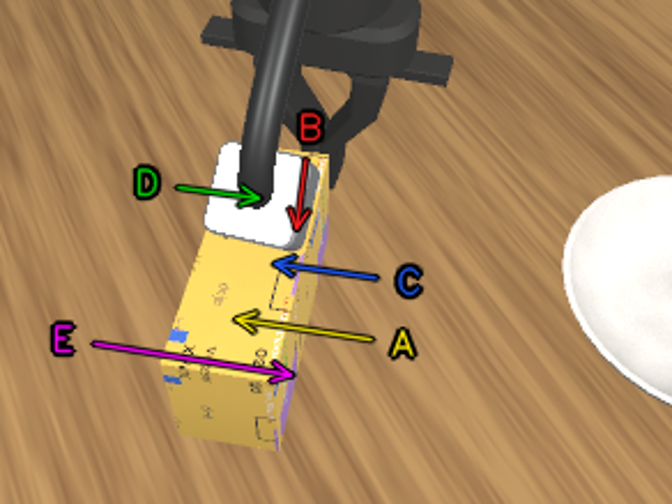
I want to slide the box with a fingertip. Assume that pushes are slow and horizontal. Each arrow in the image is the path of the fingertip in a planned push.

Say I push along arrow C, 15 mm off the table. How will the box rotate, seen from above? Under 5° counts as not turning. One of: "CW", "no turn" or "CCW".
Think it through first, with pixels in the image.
The push goes from [376, 278] to [275, 263].
In the image, it goes mostly left.
The center of mass is at [256, 290]. Projected to the push's height, it's at [258, 308].
The push's line passes above the center of mass.
Pushing left, above the center of mass, turns it counterclockwise.
Answer: CCW
